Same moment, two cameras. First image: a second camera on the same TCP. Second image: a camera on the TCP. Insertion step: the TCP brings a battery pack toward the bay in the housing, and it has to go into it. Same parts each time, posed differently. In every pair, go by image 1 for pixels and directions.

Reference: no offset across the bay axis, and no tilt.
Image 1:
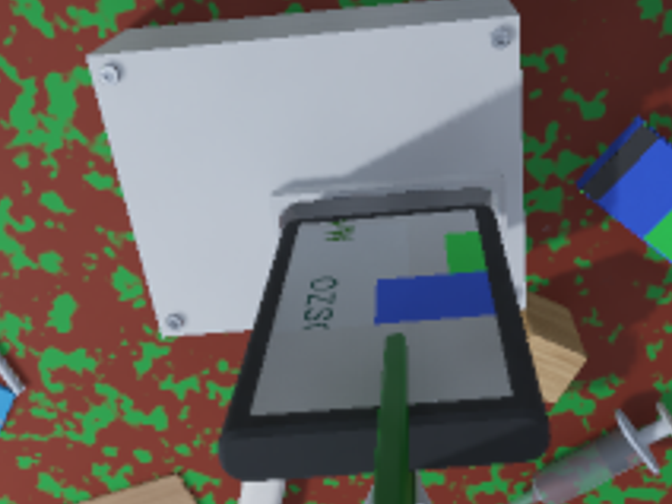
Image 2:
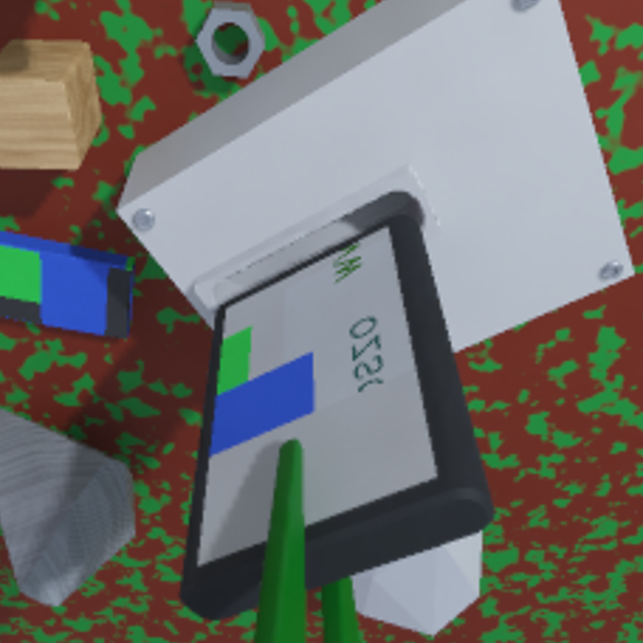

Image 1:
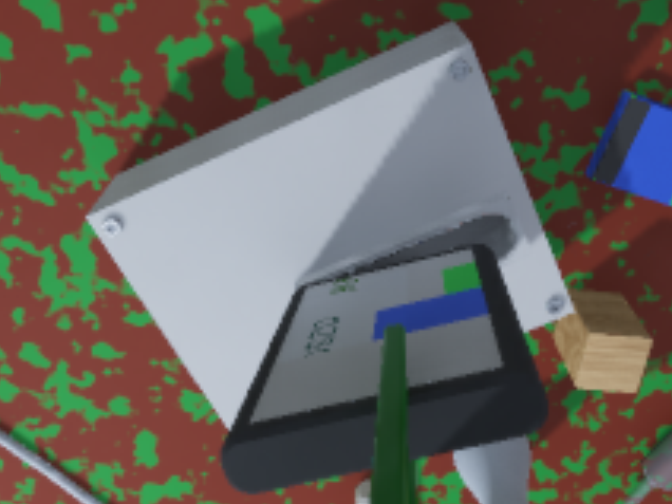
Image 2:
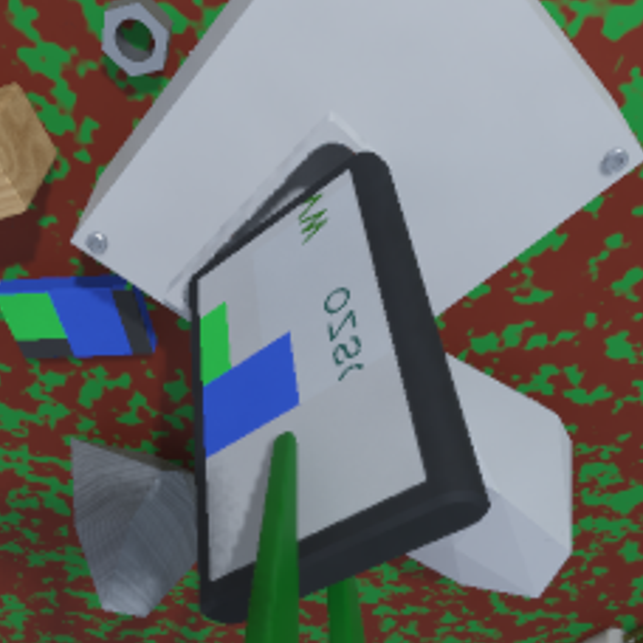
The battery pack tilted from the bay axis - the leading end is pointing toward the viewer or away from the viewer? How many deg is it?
away, 11°
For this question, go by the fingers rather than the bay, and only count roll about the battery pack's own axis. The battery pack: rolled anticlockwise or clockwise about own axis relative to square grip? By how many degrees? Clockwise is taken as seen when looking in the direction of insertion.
anticlockwise, 9°
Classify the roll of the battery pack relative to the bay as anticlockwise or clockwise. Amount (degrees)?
clockwise, 10°
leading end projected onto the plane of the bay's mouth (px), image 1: (393, 280)
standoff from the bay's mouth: 2.2 mm

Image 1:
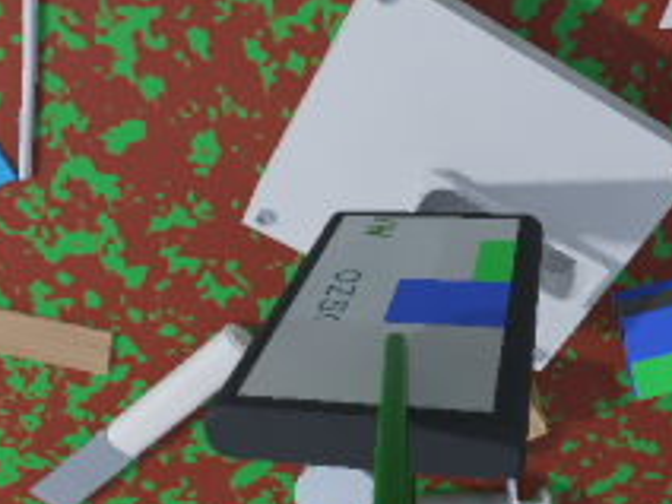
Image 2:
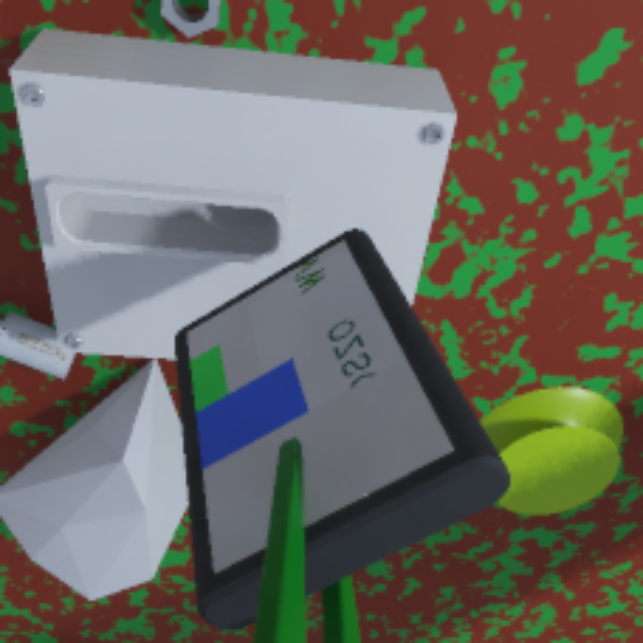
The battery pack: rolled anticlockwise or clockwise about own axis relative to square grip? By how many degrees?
clockwise, 2°
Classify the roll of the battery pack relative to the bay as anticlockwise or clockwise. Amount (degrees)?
anticlockwise, 33°
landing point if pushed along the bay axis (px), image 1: (430, 194)
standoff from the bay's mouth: 27.4 mm

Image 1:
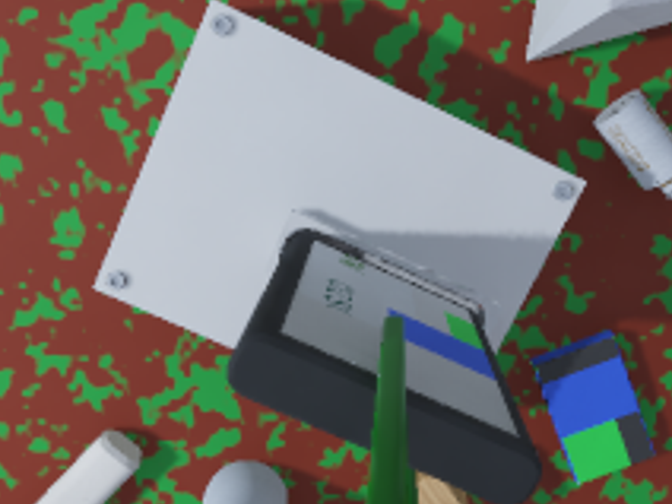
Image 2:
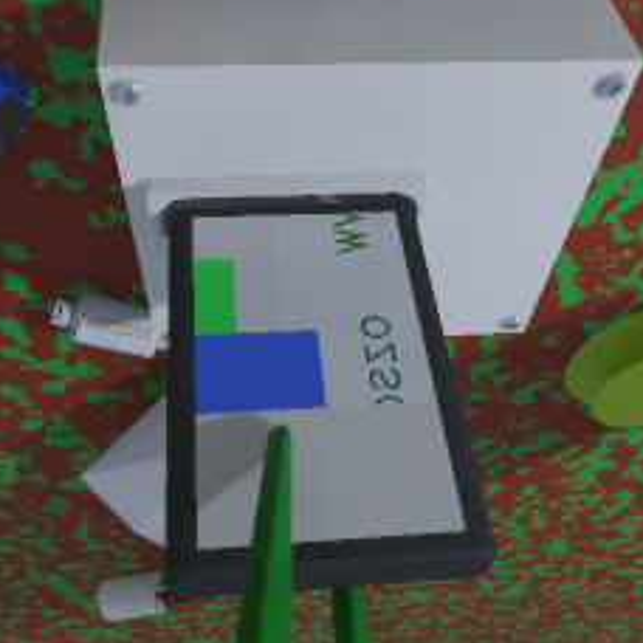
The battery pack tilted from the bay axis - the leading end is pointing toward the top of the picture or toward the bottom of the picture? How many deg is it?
0°
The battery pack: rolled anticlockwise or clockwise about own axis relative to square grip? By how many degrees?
clockwise, 31°
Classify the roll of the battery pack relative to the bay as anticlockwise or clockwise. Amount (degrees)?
0°
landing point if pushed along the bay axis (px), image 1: (382, 290)
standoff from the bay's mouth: 0.2 mm
